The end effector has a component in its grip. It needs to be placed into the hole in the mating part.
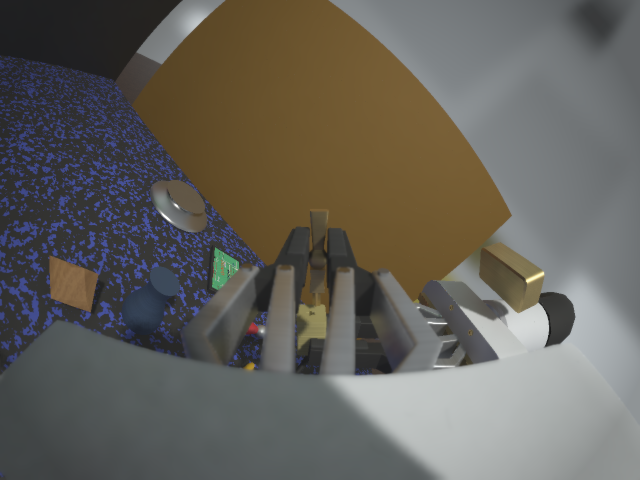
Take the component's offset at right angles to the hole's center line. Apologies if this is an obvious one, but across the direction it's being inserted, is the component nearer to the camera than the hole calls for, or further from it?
further

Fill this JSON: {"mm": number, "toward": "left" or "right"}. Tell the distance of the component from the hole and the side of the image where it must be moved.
{"mm": 3.4, "toward": "left"}

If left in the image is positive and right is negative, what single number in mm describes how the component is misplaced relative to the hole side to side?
-3.4 mm
